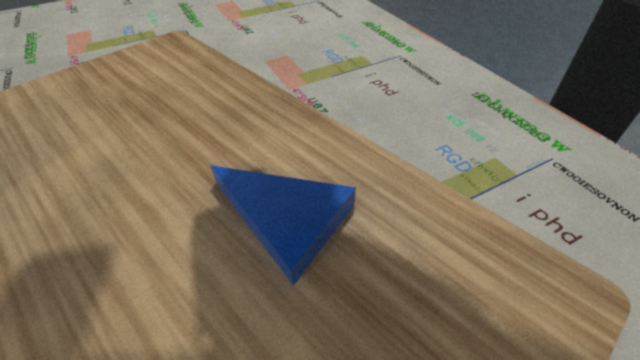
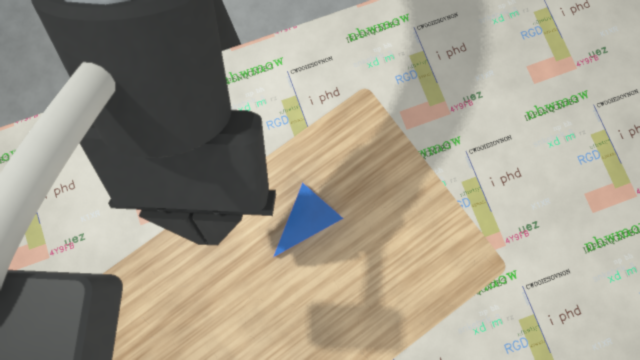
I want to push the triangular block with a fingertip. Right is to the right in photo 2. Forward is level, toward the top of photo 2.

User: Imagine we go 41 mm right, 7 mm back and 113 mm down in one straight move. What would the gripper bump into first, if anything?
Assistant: Nothing
